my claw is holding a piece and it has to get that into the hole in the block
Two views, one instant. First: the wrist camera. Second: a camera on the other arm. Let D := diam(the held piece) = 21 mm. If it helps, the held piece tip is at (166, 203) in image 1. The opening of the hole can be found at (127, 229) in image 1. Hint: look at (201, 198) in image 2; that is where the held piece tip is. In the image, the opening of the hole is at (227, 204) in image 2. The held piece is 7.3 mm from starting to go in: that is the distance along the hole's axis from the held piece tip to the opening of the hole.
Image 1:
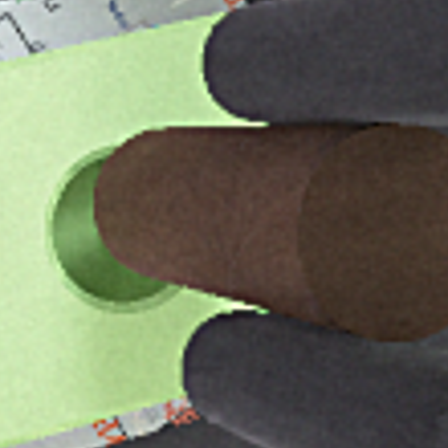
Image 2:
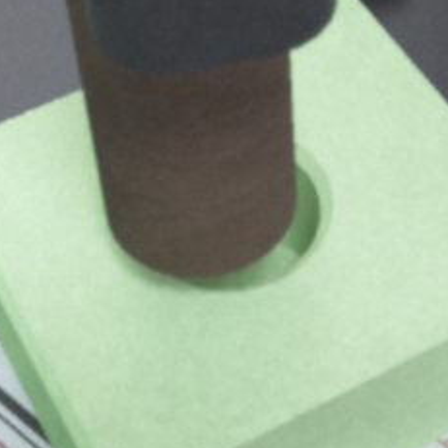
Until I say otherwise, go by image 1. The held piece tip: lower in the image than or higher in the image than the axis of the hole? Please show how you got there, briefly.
Tip at (166, 203), hole at (127, 229)
Gap along the axis ≈ 7.3 mm
Pushed straight in, it lands at (150, 201)
Its miss has a component of 31.2 px up in the image
Scale that way ≈ 7.03 px/mm
Offset = 31.2 / 7.03 = 4.4 mm
So: Higher

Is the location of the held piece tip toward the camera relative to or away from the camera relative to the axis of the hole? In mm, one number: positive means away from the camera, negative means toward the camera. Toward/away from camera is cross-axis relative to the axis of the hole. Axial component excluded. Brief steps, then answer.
Image 1: tip at (166, 203), hole at (127, 229)
Image 2: tip at (201, 198), hole at (227, 204)
Let g be the gap along the axis, d the offset away from image 1's camera, and s the offset downward in image 1
s ≈ -4.4 mm
In image 1 it looks 4.6 mm out along the axis: 0.28 g + 0.96 d + 0.03 s = 4.6
In image 2 it looks 0.9 mm out along the axis: 0.61 g - 0.01 d + 0.79 s = 0.9
Solving: g = 7.2 mm, d = 2.8 mm
So: +2.8
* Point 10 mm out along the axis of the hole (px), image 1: (147, 233)
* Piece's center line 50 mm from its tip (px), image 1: (302, 220)
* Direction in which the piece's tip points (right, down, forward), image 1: [-0.30, -0.06, 0.95]
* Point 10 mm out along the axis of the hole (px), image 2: (221, 148)
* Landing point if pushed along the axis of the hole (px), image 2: (205, 239)

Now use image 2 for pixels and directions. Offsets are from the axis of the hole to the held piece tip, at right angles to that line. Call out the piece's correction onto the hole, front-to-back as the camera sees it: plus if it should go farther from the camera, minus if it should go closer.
+4.4 mm

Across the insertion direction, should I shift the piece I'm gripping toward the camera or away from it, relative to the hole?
I should shift it away from the camera.
